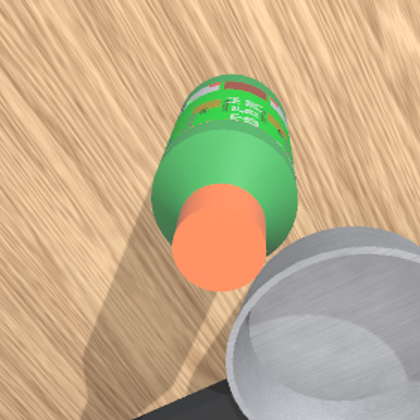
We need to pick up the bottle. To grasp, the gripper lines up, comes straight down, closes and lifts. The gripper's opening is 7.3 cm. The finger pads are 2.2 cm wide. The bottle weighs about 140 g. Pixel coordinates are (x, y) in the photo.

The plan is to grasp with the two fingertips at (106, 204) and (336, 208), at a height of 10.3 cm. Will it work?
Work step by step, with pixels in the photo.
Way in: clear.
The fingers overlap it by 2.0 cm from their tips.
Width at the pads: 2.7 cm
Once gripped, the pads press on it head-on.
Weight: about 140 g
Center of mass: (228, 170), 0.5 cm horizontally from the middle of where it's gripped
The pads can hold that.
Answer: Yes
